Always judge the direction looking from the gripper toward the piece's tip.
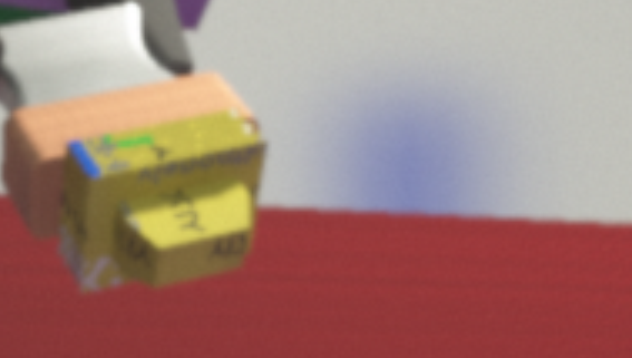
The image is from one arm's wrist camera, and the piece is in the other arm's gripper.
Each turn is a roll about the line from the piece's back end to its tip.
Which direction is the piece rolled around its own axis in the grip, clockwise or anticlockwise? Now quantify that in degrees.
19° clockwise
